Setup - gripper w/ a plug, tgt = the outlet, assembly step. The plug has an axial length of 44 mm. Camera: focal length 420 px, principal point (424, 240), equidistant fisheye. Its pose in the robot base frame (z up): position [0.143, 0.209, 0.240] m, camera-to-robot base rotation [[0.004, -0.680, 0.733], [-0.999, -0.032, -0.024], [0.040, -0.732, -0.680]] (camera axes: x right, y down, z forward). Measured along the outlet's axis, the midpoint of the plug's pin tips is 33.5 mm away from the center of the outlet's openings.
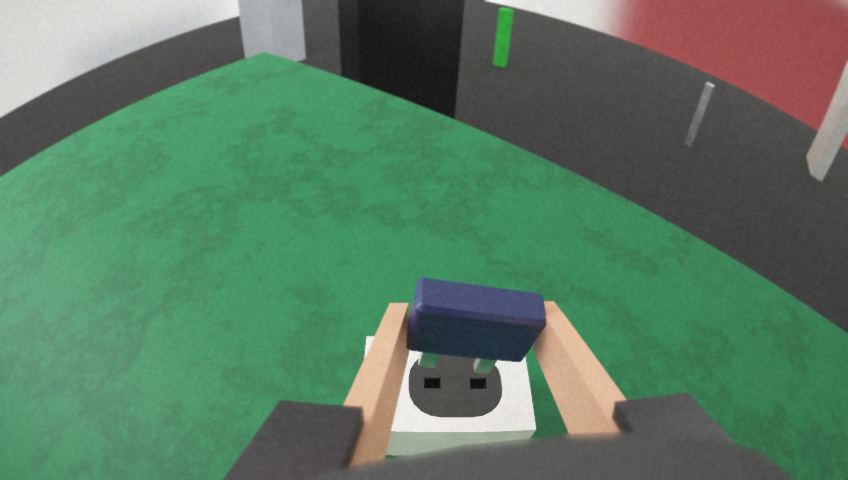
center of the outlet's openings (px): (455, 383)
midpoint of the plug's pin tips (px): (454, 366)
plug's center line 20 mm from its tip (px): (466, 339)
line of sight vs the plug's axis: 32°
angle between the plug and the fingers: 57°
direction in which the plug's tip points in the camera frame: [-0.17, 0.71, 0.68]
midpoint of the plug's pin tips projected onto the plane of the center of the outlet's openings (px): (446, 402)
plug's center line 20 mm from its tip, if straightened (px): (459, 338)
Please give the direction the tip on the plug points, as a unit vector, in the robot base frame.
[0.01, 0.13, -0.99]
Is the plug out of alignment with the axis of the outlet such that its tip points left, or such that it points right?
left
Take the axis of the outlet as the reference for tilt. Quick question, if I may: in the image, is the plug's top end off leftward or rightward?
It is off 7° rightward.
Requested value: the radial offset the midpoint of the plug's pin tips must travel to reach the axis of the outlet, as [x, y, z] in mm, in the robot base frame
[10.1, -4.4, 0.0]
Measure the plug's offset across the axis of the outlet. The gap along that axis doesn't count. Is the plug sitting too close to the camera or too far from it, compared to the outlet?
Too close
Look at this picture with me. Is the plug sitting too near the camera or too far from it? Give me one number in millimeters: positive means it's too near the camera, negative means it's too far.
+10.8 mm
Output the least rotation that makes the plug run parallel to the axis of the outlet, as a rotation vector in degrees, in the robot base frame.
[-7, 1, 0]
